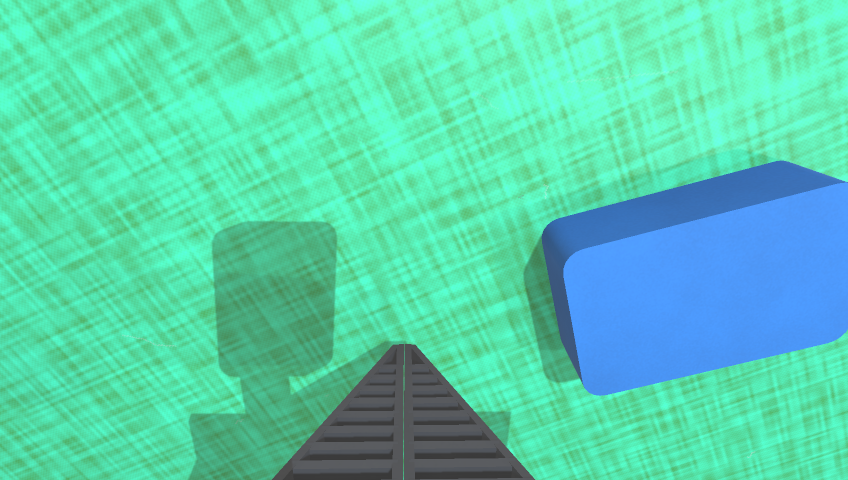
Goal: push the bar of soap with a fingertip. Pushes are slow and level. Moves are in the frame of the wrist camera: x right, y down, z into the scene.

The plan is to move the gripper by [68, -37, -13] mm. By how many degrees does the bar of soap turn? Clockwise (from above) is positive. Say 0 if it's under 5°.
24
